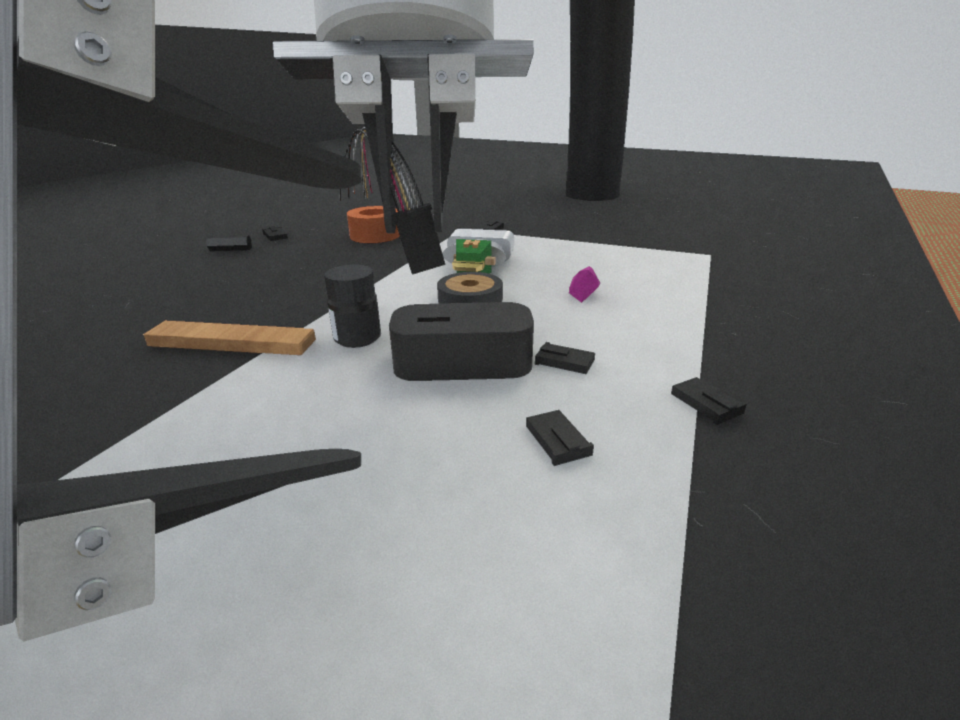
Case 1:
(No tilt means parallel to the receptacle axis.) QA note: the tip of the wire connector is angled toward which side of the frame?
Right
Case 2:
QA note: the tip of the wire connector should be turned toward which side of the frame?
Left
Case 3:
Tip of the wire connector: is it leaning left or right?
Right.
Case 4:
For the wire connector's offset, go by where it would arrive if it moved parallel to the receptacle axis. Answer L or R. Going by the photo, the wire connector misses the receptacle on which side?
L
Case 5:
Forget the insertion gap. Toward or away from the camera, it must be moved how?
Away from the camera
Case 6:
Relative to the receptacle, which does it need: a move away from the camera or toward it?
away
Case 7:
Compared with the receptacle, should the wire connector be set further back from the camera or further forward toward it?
Further back
